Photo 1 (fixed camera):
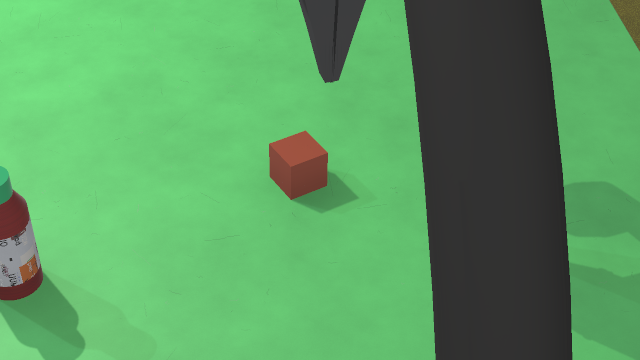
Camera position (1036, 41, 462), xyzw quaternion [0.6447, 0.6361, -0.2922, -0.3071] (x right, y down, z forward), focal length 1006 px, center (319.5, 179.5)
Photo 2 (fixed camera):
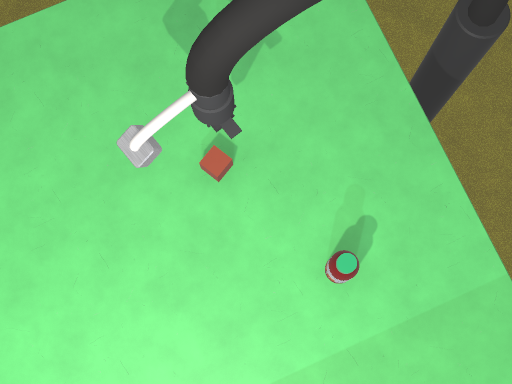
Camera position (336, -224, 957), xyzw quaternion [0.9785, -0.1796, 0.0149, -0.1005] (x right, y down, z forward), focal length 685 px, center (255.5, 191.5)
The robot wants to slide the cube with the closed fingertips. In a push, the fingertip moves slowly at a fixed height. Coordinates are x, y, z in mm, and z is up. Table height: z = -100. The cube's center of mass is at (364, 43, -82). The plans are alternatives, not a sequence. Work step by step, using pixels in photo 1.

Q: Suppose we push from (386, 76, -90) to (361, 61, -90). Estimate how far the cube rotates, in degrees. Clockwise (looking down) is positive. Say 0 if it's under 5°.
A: Center of mass: (298, 164)
Path: (336, 189) to (318, 170)
Looking along the push, its line passes 16 mm right of the center of mass.
Pushing on the right turns it counterclockwise.
Answer: -30

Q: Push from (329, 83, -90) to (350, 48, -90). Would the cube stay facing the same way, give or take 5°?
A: Center of mass: (298, 164)
Path: (342, 147) to (303, 162)
Looking along the push, its line passes 10 mm right of the center of mass.
Pushing on the right turns it counterclockwise.
Answer: No.

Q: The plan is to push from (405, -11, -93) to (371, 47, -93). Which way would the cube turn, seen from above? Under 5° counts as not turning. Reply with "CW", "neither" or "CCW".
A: Center of mass: (298, 164)
Path: (233, 207) to (303, 180)
Looking along the push, its line passes 8 mm right of the center of mass.
Pushing on the right turns it counterclockwise.
Answer: CCW
